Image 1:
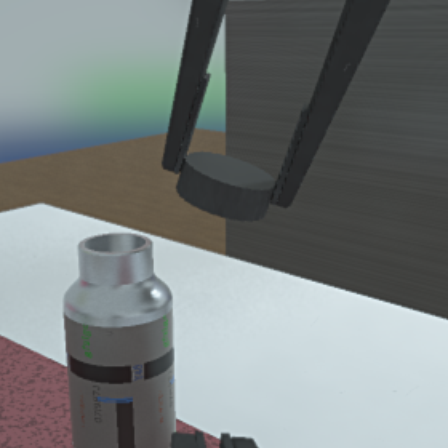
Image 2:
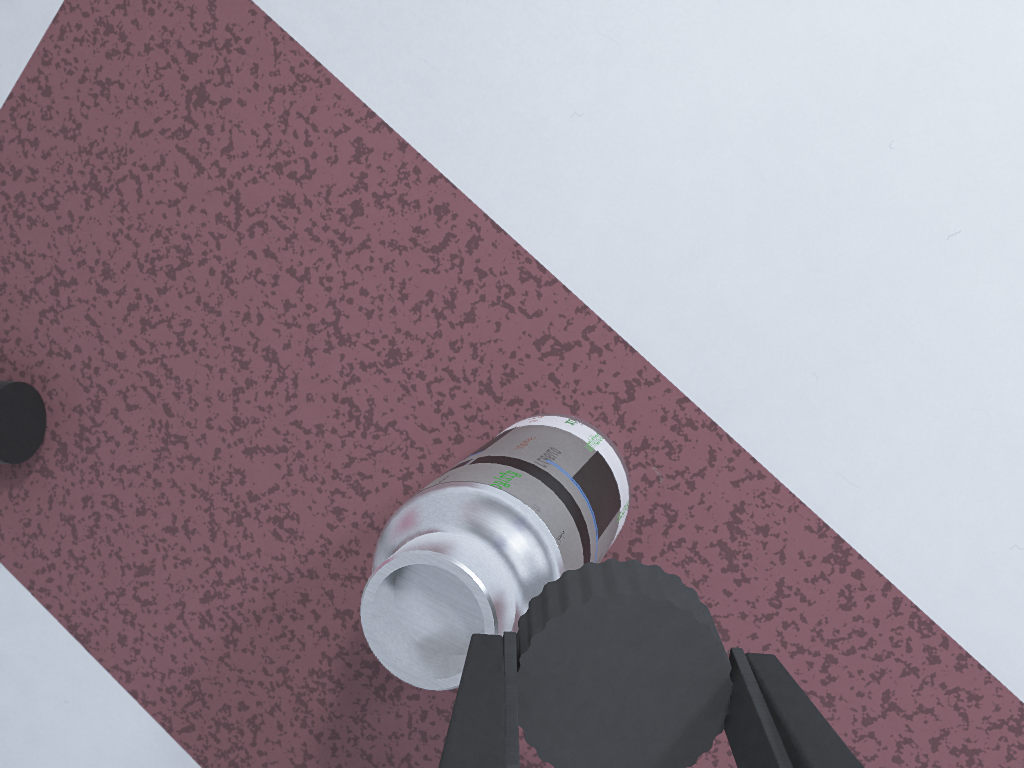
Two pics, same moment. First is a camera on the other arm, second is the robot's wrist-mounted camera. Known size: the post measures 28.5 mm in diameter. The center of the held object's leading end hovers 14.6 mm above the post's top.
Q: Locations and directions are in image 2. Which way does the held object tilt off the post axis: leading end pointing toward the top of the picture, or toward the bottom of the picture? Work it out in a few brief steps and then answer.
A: Leading end at (615, 653)
10 mm back along its center line: (621, 685)
If it were straight, that would be at (602, 679)
The difference has a component of 5.2 px toward the bottom of the picture
At about 5.86 px/mm, that's 5.2 / 5.86 = 0.9 mm
Its back end leans asin(0.9 / 10) = 5° that way, so its leading end points toward the top of the picture
Answer: up
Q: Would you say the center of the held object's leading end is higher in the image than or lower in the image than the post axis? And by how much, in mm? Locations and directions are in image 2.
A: higher, 5.1 mm
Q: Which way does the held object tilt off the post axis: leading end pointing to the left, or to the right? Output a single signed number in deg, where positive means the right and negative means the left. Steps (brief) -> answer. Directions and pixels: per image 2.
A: Leading end at (615, 653)
10 mm back along its center line: (621, 685)
If it were straight, that would be at (602, 679)
The difference has a component of 18.7 px to the right
At about 6.23 px/mm, that's 18.7 / 6.23 = 3.0 mm
Its back end leans asin(3.0 / 10) = 17° that way, so its leading end points to the left
Answer: -17
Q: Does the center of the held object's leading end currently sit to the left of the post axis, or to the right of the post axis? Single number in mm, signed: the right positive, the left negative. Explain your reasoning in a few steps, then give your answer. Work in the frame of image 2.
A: Leading end at (615, 653), post at (426, 622)
Gap along the axis ≈ 14.6 mm
Pushed straight on, it lands at (631, 620)
Its miss has a component of 205.6 px to the right
Scale that way ≈ 5.19 px/mm
Offset = 205.6 / 5.19 = 39.6 mm
Answer: +39.6
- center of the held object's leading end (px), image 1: (220, 200)
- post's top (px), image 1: (115, 242)
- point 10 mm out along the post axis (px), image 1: (113, 217)
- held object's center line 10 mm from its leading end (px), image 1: (228, 176)
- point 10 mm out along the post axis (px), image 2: (407, 642)
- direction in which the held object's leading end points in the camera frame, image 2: [-0.01, -0.27, 0.96]
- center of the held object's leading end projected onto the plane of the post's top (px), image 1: (220, 238)
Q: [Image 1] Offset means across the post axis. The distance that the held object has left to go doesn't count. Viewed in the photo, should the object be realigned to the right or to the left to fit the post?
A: Left
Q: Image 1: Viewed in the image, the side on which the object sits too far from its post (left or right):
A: Right
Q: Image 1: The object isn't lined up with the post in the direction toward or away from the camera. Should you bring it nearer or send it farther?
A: Nearer
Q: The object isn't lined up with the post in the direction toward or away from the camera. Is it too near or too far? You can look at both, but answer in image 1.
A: Too far
